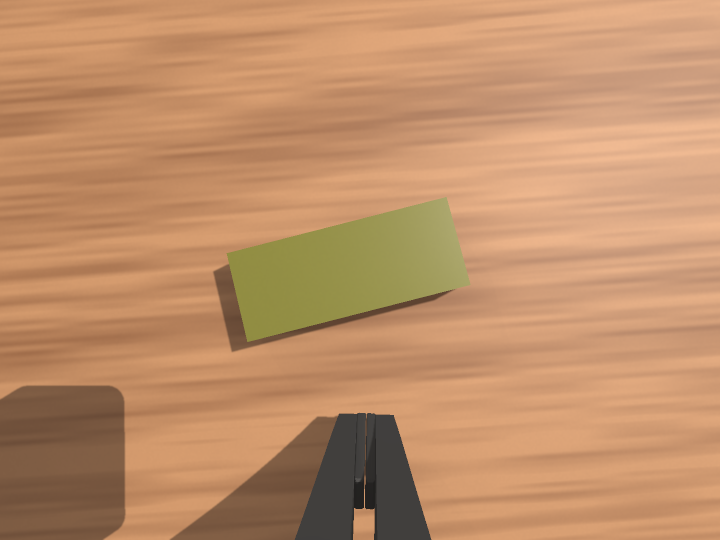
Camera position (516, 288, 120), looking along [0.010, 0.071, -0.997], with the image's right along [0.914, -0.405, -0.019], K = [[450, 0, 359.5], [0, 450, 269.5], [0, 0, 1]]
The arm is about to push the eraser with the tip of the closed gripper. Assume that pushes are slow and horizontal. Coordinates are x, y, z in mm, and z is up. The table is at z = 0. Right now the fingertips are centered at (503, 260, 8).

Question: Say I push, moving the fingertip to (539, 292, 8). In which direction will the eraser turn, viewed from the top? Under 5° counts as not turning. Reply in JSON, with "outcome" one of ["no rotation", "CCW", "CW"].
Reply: {"outcome": "CCW"}
